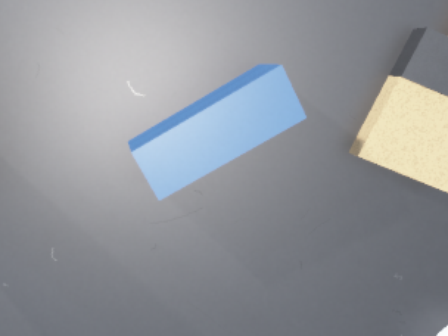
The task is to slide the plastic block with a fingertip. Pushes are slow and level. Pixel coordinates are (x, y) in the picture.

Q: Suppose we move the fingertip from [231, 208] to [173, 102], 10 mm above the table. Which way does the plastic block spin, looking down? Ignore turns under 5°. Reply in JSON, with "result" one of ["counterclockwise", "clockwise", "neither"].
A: {"result": "clockwise"}
